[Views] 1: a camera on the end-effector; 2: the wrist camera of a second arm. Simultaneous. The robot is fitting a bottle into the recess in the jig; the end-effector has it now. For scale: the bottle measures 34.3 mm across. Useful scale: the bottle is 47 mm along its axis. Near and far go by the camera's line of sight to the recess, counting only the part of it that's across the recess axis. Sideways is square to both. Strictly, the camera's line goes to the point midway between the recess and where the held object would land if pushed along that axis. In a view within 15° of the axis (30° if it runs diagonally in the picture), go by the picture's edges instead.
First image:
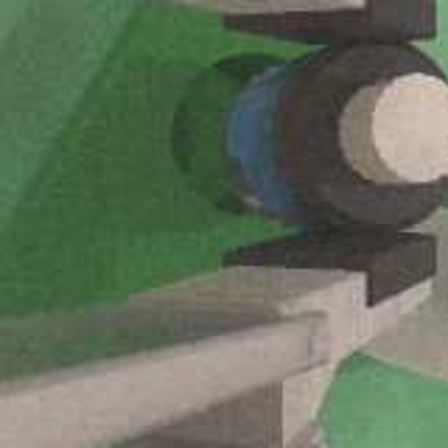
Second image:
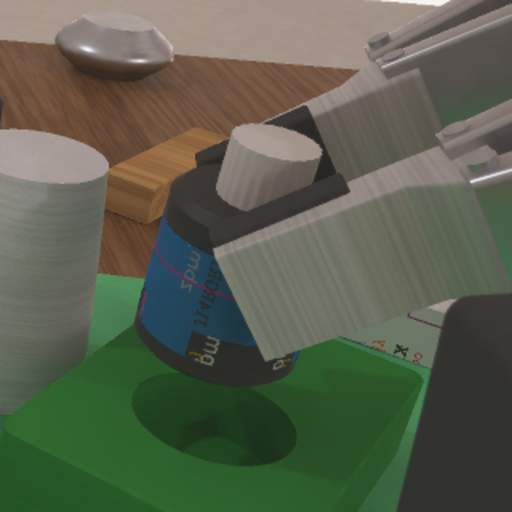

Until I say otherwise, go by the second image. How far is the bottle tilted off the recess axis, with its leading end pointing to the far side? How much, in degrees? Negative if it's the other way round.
3
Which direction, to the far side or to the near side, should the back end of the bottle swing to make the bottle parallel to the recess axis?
far side
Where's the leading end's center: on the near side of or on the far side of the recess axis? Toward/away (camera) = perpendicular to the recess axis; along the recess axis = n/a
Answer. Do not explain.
far side
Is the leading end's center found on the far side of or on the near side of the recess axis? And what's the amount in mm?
far side, 1.6 mm
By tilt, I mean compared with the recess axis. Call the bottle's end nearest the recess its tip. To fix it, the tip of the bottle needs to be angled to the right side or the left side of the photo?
It needs to be angled to the right side.
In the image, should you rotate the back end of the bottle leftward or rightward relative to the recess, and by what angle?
Leftward, 2°
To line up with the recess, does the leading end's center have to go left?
no
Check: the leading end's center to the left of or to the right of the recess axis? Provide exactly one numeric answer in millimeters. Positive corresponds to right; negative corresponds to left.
-4.2
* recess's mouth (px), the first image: (258, 134)
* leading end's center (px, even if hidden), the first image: (305, 145)
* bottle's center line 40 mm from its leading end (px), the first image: (399, 131)
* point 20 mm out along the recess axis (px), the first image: (294, 133)
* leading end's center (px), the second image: (212, 344)
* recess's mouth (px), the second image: (213, 416)
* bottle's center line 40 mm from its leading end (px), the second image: (265, 176)
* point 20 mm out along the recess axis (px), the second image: (235, 337)
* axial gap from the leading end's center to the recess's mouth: 16.1 mm
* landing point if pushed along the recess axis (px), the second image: (195, 407)
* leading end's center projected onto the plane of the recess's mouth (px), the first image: (275, 145)
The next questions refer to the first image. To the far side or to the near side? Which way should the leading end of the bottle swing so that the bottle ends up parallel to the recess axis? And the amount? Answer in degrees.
near side, 1°
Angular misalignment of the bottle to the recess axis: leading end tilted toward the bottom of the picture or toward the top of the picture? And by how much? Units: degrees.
down, 3°
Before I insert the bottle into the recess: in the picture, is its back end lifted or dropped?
Lifted
